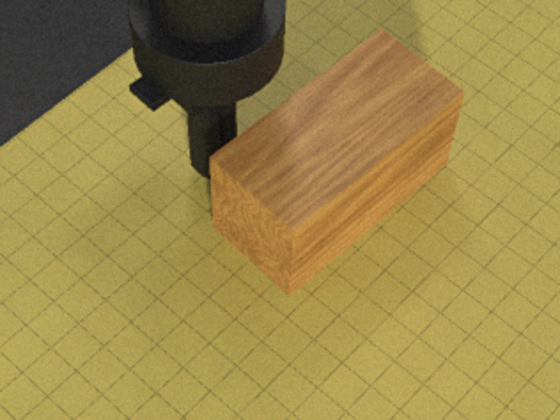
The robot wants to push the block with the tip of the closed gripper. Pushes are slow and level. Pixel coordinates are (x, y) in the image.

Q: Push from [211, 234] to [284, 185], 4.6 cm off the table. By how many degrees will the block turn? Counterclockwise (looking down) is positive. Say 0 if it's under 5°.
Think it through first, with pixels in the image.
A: In the image, it goes mostly right.
The center of mass is at [336, 161]. Projected to the push's height, it's at [337, 148].
The push's line passes through the center of mass.
Pushing right, through the center of mass, slides it with almost no turn.
Answer: 0
